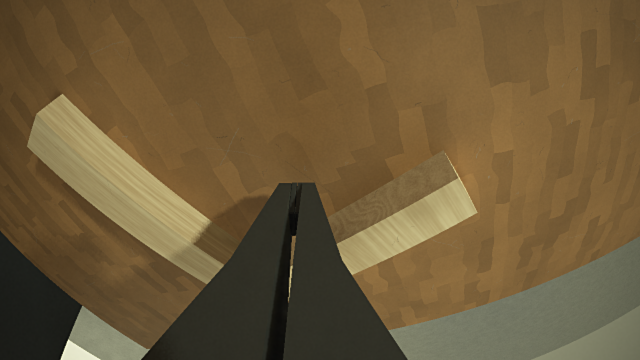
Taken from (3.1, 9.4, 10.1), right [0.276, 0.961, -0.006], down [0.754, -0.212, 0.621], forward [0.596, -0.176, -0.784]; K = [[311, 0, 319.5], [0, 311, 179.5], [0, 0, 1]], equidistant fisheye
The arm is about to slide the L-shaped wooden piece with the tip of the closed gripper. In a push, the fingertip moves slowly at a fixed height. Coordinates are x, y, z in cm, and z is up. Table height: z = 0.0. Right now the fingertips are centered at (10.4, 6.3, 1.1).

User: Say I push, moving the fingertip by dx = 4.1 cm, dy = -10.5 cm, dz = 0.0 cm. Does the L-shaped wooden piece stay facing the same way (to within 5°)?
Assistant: Yes.

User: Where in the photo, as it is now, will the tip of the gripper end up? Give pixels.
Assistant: (157, 277)

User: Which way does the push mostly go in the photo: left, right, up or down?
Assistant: left
